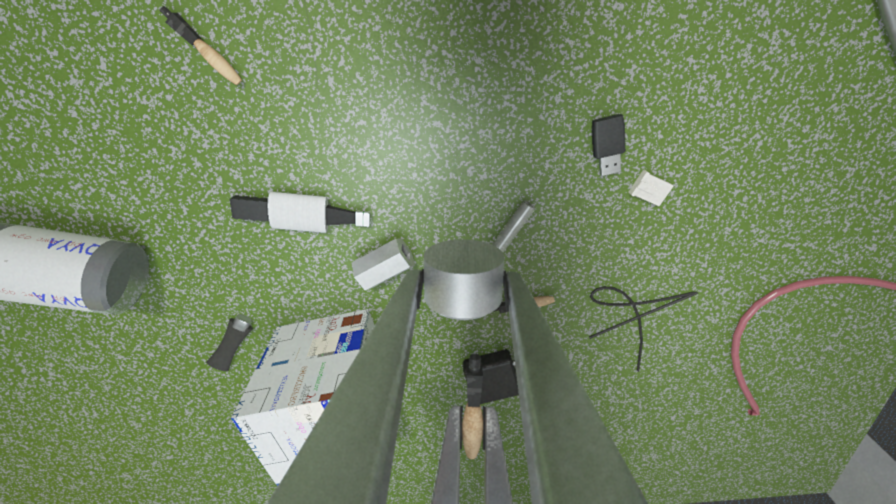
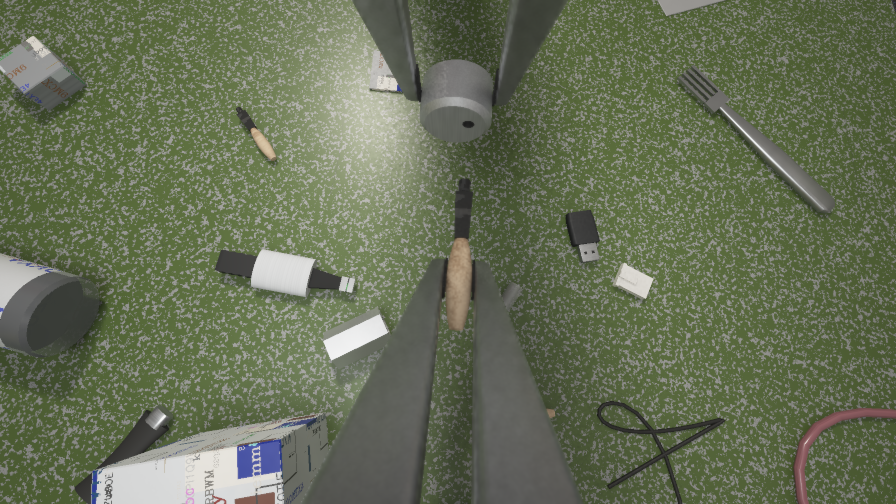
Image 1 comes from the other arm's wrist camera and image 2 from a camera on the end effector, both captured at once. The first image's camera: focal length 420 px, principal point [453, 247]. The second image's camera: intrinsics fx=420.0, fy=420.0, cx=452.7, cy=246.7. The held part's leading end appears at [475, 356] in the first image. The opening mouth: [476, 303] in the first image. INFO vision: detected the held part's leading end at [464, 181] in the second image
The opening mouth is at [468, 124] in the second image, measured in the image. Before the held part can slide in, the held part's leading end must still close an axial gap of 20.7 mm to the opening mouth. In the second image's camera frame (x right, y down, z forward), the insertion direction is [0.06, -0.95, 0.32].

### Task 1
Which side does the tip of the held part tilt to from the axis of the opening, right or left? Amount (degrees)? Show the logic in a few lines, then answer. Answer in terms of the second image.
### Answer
Tip at [464, 181]
30 mm back along its center line: [459, 274]
If it were straight, that would be at [459, 274]
The difference has a component of 0.0 px left
At about 3.46 px/mm, that's 0.0 / 3.46 = 0.0 mm
Its back end leans asin(0.0 / 30) = 0° that way
Final answer: 0 deg
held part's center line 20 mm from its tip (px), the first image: [473, 402]
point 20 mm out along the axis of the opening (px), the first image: [475, 355]
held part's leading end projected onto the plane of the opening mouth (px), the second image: [468, 124]
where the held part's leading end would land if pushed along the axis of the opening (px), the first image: [476, 303]
